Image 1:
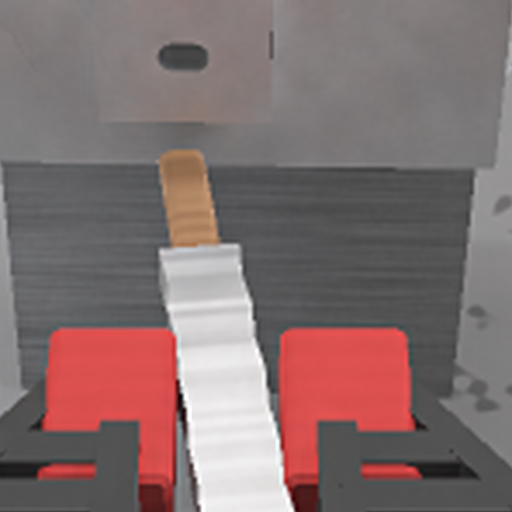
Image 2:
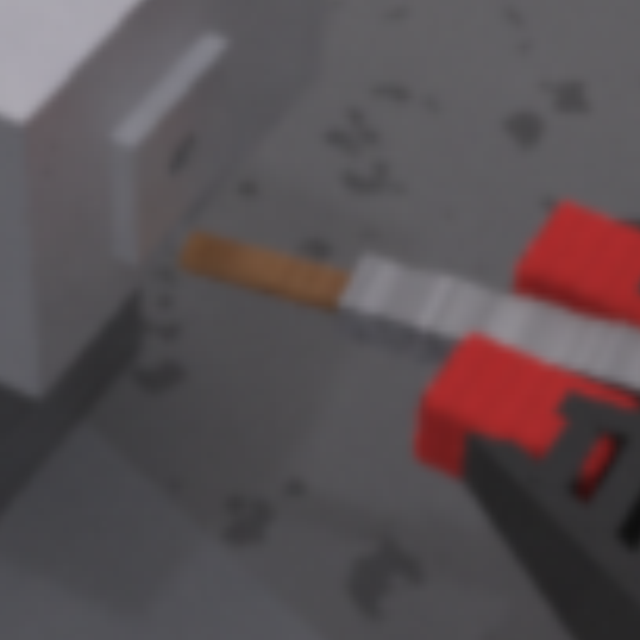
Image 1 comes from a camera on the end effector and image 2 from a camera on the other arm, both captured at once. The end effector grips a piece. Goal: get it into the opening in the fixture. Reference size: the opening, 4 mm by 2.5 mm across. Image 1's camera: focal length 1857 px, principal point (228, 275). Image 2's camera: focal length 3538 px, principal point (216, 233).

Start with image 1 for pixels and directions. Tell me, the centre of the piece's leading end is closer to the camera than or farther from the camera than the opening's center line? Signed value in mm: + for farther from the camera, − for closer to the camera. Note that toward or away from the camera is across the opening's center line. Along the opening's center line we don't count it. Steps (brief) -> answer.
Image 1: leading end at (180, 160), opening at (183, 57)
Image 2: leading end at (187, 249), opening at (183, 154)
Let g be the gap along the axis, d the offset away from image 1's camera, and s the offset to the right in image 1
s ≈ 0.4 mm
In image 1 it looks 8.1 mm out along the axis: 0.54 g + 0.84 d = 8.1
In image 2 it looks 3.0 mm out along the axis: 0.92 g + 0.26 d + 0.29 s = 3.0
Solving: g = 0.5 mm, d = 9.3 mm
Final answer: 9.3
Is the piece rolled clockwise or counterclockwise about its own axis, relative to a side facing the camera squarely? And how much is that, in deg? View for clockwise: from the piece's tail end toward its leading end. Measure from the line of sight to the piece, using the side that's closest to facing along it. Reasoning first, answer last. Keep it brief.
Across its leading end, its midline runs from (158, 161) to (203, 158)
Square to the camera, that would run from (158, 164) to (203, 156)
So it's rolled about 7° clockwise
Final answer: clockwise, 7°
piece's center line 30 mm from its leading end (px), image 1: (226, 419)
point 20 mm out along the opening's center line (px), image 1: (171, 217)
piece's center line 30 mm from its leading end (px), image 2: (561, 354)
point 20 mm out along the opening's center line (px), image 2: (419, 248)
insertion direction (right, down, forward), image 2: [-0.86, -0.35, 0.37]
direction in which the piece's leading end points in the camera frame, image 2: [-0.93, -0.26, 0.28]
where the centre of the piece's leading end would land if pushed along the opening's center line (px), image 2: (182, 248)
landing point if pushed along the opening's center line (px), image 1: (181, 157)
